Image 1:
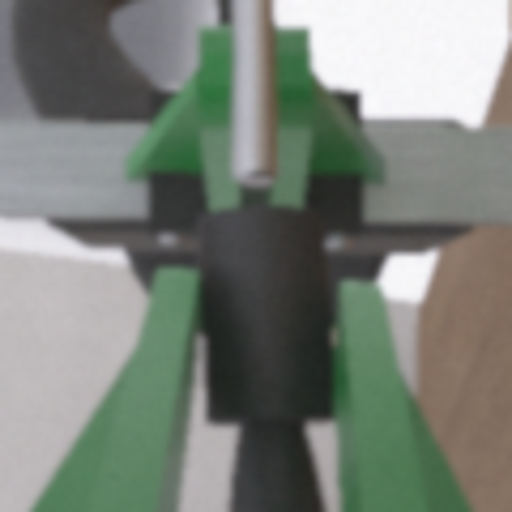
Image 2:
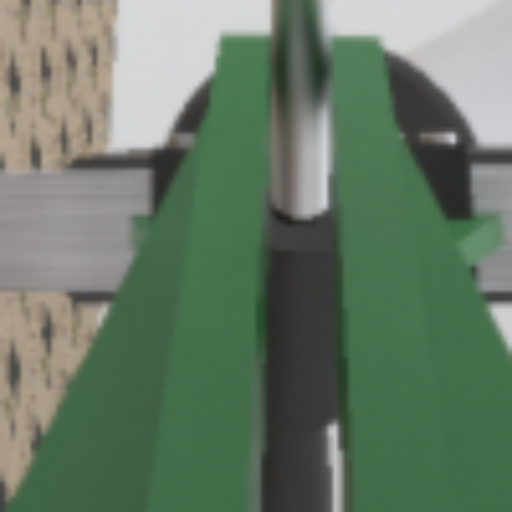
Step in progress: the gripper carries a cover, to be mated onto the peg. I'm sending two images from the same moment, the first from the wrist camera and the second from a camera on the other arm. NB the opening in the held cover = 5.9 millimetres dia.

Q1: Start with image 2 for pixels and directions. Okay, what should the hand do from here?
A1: Swing the cover's tail end 3 degrees right, pivoting on its leading end. Shift the cover 7 mm towards the camera. Then guide it straight on.
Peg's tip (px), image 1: (255, 181)
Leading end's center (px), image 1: (259, 218)
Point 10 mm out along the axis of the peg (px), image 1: (256, 264)
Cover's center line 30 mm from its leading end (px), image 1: (276, 499)
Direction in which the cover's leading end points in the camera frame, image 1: [-0.01, -0.93, 0.38]
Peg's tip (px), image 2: (300, 203)
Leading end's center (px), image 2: (296, 207)
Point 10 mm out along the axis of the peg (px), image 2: (300, 286)
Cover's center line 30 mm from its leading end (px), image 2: (282, 440)
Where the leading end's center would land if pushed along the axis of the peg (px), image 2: (296, 157)
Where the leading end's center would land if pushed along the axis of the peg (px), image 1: (259, 165)
